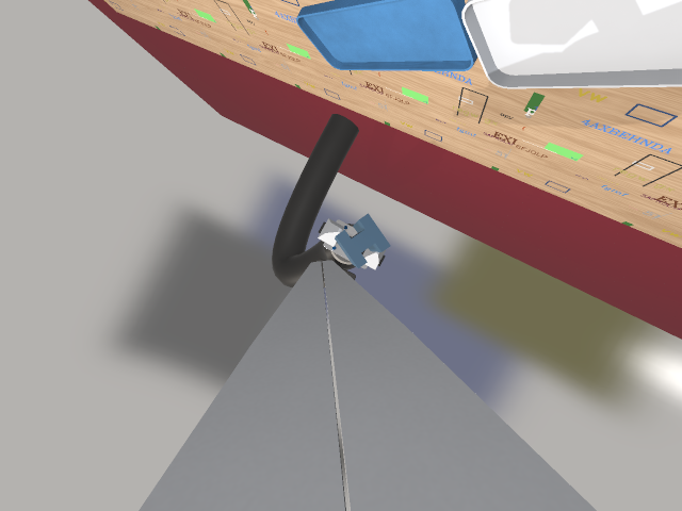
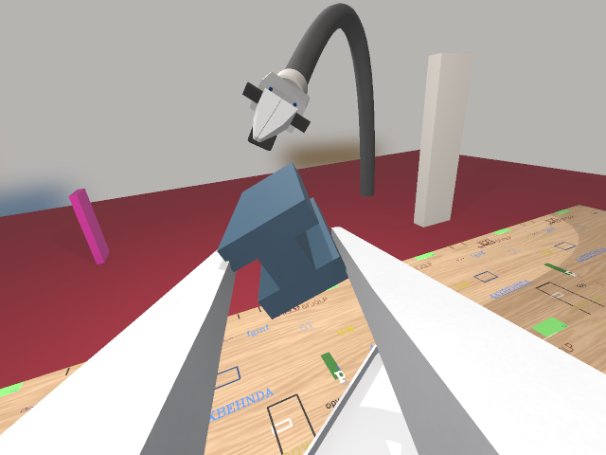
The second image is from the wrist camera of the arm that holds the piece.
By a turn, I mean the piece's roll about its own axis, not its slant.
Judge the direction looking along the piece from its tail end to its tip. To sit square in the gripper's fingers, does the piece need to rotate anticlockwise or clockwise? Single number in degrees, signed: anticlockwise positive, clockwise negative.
-26.0
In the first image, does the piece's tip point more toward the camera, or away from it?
Toward
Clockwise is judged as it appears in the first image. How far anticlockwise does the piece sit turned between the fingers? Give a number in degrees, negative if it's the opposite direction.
-26.0
